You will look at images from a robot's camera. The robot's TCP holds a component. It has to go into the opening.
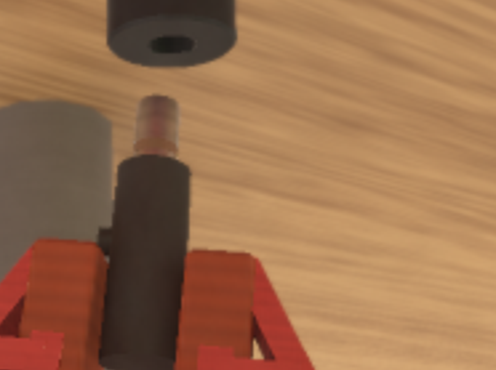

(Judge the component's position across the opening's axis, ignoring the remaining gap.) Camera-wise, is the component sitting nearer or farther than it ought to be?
farther
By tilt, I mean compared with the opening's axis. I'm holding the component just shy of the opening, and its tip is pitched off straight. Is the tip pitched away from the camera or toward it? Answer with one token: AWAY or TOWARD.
AWAY
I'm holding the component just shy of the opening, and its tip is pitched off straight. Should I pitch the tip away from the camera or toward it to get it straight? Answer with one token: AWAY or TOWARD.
TOWARD
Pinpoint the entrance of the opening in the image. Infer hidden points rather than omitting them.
(171, 45)
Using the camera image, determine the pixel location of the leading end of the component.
(158, 105)
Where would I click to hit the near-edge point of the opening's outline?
(171, 35)
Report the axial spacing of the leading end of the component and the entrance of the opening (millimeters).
6.0 mm
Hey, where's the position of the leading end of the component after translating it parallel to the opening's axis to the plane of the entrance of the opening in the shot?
(157, 52)
